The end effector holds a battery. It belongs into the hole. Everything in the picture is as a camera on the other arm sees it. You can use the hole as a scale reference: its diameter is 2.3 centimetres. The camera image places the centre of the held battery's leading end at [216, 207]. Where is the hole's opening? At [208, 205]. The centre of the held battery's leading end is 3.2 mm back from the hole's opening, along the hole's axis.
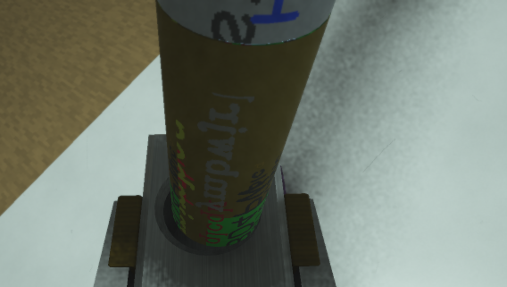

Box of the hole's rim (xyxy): [162, 167, 253, 247]
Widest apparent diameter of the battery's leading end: 88 px
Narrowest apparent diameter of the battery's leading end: 75 px
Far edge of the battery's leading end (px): [215, 172]
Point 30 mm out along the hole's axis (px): [205, 121]
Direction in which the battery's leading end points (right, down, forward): [-0.04, 0.50, 0.86]
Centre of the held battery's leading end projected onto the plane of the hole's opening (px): [216, 213]
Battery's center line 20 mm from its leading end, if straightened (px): [216, 156]
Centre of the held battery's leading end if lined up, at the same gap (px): [207, 198]
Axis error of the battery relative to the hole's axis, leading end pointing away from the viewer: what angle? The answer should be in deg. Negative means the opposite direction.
-2
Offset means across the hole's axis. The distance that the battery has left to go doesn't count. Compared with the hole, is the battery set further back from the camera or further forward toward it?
Further forward
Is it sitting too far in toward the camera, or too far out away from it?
Too far in toward the camera
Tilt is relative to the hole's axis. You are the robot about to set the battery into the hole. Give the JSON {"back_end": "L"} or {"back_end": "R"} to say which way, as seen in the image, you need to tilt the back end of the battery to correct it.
{"back_end": "L"}
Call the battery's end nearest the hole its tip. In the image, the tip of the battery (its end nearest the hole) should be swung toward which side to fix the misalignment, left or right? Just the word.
right
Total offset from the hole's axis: 3.1 mm
